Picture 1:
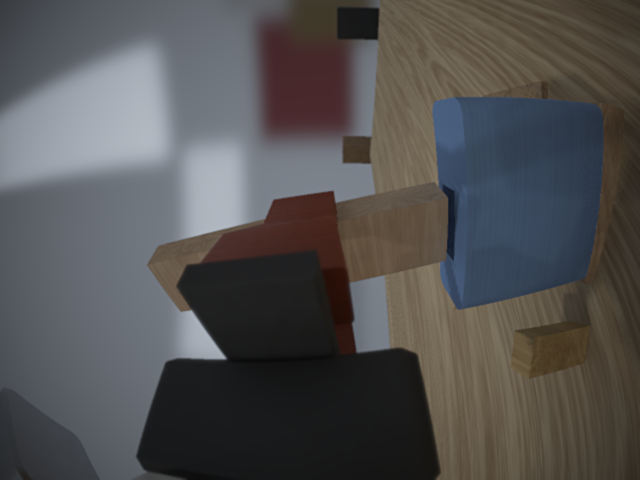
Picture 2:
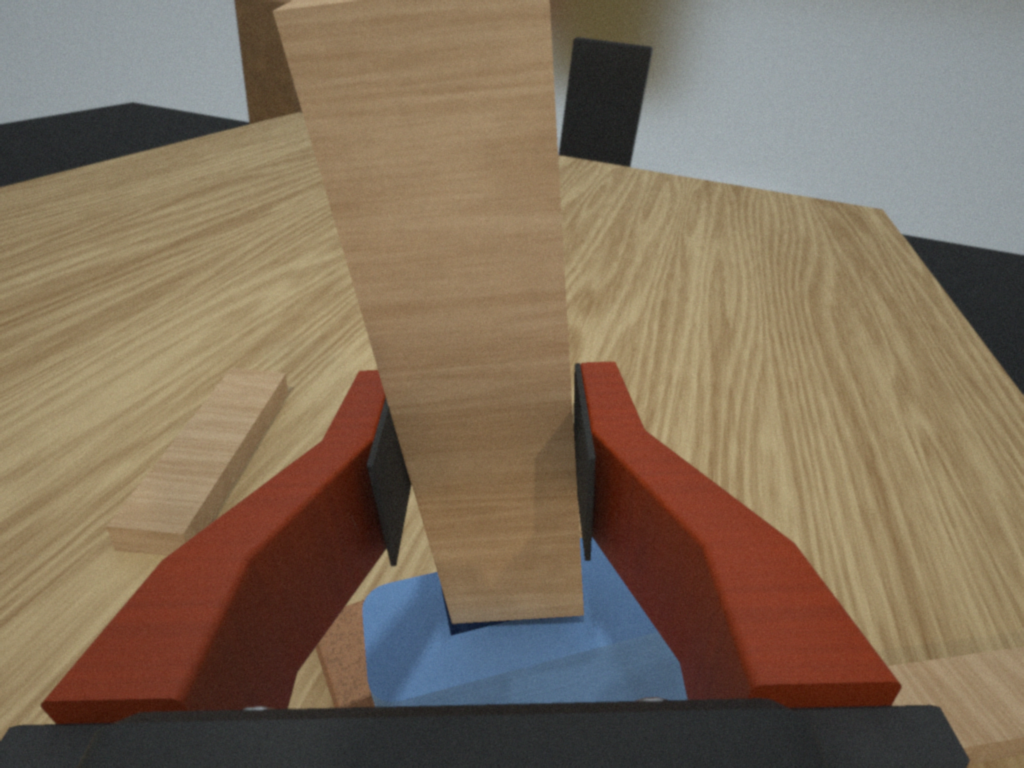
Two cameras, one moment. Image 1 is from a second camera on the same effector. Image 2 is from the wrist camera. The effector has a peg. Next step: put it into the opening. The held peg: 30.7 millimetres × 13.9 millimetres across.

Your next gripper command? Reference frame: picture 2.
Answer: Tilt the peg's tail end 4° to the right and 3° away from the viewer, pivoting on its tip. Twist it 15° anticlockwise, as seen from its tail end. Move the peg 2.6 mm to the left and 3.1 mm away from the viewer. Then slide it straight in.
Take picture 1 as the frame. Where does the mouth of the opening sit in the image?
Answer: [448, 222]
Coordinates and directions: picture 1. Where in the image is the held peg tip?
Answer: [441, 222]
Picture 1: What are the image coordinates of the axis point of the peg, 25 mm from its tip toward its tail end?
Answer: [383, 235]
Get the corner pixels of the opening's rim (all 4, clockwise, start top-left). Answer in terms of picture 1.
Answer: [442, 183], [454, 191], [454, 261], [443, 248]
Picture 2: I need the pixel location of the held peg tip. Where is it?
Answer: [517, 593]
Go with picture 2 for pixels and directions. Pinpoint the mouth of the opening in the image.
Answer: [507, 596]
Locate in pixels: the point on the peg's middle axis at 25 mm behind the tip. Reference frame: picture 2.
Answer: [506, 526]
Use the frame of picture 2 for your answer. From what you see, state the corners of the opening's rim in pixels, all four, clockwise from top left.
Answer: [441, 588], [557, 560], [575, 604], [450, 635]
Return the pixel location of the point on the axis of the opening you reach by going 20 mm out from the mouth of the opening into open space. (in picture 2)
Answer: [502, 541]
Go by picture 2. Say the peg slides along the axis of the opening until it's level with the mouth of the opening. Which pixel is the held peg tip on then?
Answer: [518, 605]
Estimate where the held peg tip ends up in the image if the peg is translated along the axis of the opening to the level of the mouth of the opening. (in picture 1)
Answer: [451, 220]
